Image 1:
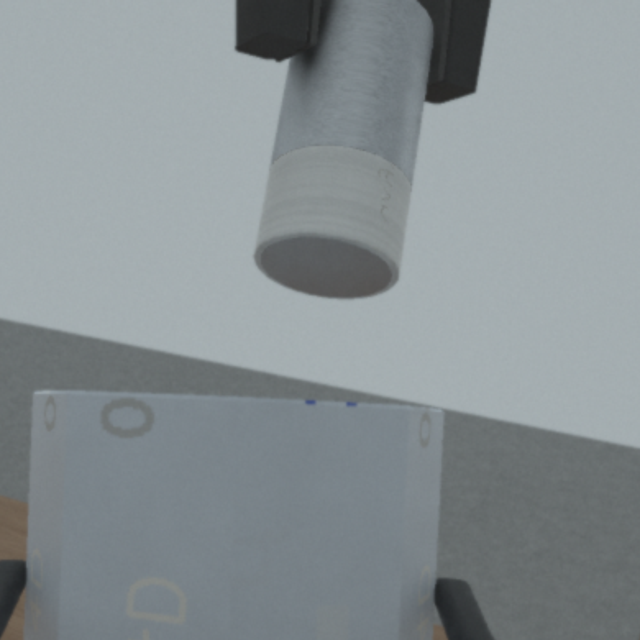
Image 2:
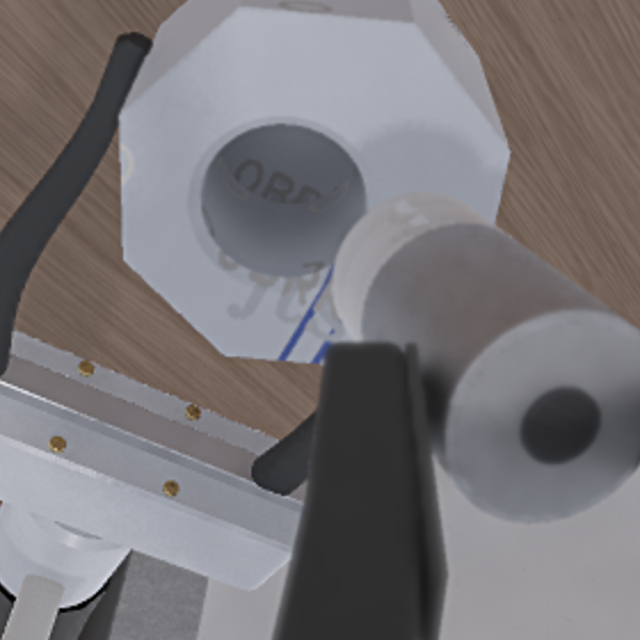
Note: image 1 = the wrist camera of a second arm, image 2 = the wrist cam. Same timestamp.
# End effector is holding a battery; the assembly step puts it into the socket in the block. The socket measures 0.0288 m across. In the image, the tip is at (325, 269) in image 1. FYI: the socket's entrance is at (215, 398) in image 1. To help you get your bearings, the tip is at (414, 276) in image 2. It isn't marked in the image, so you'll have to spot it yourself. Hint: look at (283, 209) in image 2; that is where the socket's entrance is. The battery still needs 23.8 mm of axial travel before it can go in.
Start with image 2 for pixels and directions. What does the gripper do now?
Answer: Swing the battery's rear end 14 deg left and 10 deg farther from the camera, pivoting on its tip. Move the battery 21 mm left. Then slide it straight in.
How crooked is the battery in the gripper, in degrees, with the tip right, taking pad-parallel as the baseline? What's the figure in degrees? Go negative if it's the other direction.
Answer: -13
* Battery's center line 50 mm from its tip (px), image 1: (364, 29)
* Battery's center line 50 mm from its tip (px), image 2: (558, 423)
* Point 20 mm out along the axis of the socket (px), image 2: (277, 267)
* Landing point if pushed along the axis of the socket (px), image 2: (405, 206)
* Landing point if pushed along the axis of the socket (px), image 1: (319, 404)
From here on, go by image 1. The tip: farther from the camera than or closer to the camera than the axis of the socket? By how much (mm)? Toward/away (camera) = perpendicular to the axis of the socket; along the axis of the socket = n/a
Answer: Farther, 11 mm
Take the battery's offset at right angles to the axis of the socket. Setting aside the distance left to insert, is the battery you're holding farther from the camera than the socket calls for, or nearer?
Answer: Farther
